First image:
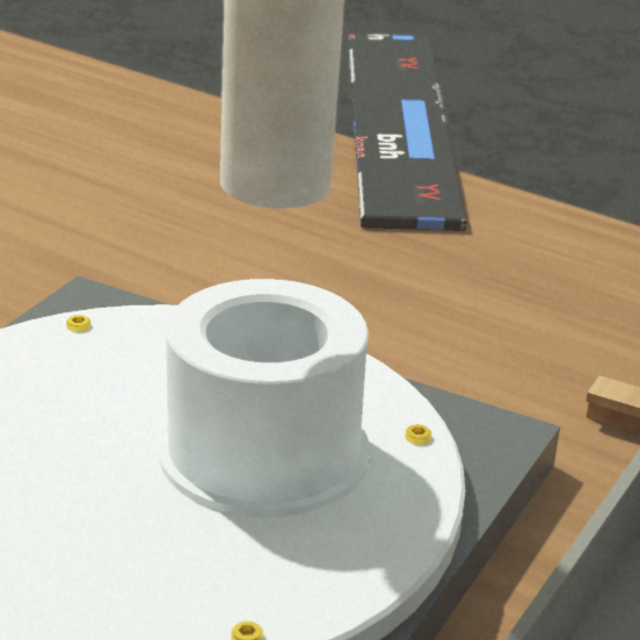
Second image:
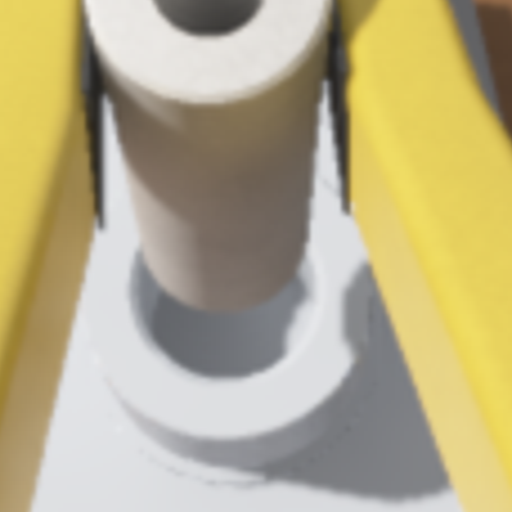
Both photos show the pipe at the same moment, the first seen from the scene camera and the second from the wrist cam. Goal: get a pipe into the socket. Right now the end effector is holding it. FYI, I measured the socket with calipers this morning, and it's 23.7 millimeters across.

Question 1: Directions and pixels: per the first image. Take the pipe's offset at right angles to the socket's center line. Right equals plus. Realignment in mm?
-1 mm

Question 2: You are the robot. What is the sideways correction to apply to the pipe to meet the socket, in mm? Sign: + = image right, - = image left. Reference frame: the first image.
-1 mm
